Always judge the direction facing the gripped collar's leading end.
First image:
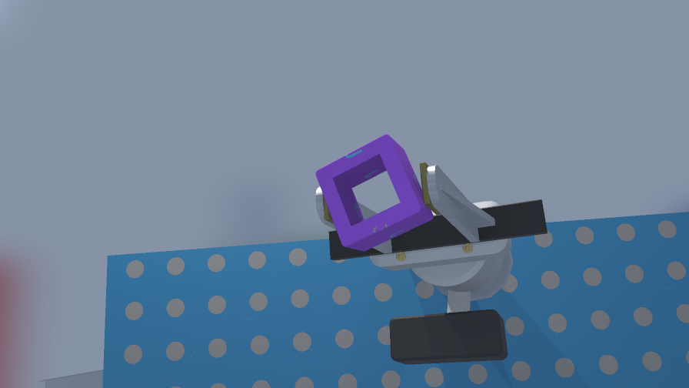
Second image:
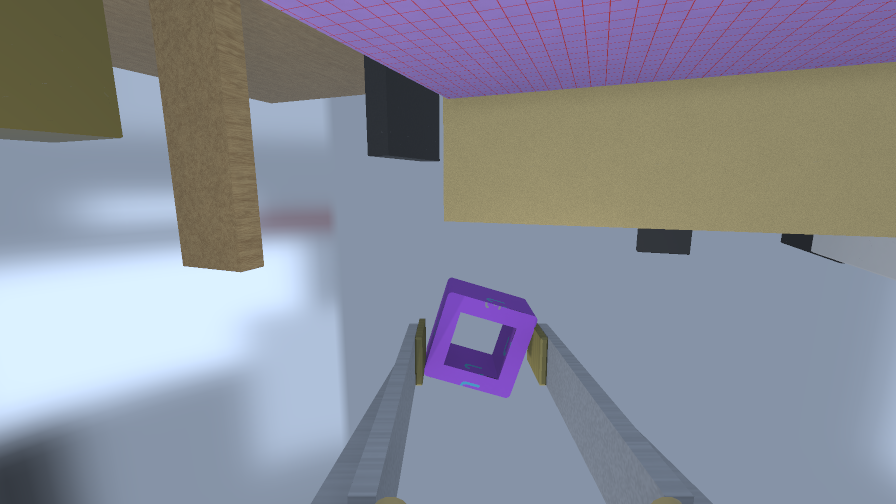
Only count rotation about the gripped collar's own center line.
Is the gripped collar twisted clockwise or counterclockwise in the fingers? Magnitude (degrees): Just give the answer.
Counterclockwise, 17°
